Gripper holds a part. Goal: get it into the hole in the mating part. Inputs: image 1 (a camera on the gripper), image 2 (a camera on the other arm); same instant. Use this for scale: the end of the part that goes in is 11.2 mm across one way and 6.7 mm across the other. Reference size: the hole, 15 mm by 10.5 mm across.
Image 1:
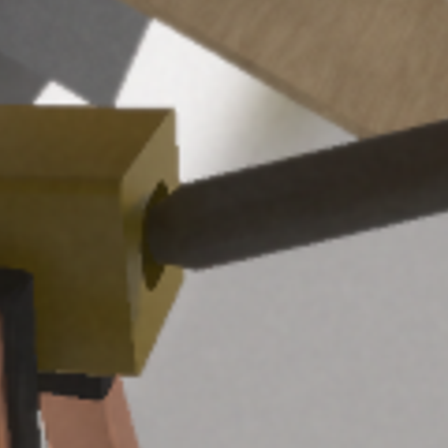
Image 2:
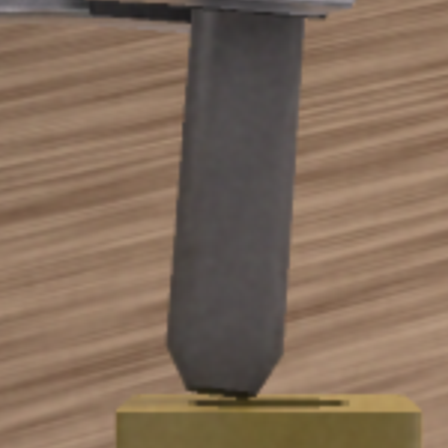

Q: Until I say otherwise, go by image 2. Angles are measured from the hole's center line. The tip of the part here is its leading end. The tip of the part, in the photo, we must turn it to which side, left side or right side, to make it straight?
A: right
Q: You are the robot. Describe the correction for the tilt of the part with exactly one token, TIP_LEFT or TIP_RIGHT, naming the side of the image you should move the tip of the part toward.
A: TIP_RIGHT
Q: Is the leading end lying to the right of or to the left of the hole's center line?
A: Left
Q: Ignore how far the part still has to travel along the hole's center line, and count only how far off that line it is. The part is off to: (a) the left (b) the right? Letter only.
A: a
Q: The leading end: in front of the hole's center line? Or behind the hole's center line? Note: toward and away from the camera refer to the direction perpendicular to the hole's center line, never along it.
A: Behind
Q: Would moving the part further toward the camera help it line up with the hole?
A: Yes
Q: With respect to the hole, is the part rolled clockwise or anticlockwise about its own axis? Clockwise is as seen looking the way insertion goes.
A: Anticlockwise
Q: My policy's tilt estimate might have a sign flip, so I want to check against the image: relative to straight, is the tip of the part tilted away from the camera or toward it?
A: The tip is tilted toward the camera.
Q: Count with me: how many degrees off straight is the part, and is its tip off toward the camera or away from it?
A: 14 degrees, toward the camera.
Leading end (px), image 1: (154, 235)
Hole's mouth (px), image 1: (156, 235)
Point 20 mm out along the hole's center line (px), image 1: (338, 239)
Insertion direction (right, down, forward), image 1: [-1.00, -0.02, -0.01]
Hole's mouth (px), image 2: (268, 403)
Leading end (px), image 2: (221, 392)
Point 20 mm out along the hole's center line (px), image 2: (268, 184)
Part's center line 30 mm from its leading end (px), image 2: (243, 86)
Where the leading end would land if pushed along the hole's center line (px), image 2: (221, 401)
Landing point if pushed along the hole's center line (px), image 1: (146, 234)
